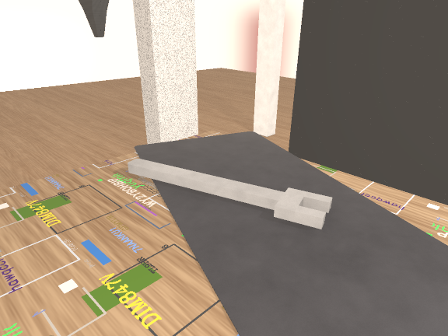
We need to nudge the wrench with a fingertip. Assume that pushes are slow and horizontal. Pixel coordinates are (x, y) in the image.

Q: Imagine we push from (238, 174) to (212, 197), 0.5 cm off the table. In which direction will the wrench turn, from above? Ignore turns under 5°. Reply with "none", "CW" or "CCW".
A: CCW
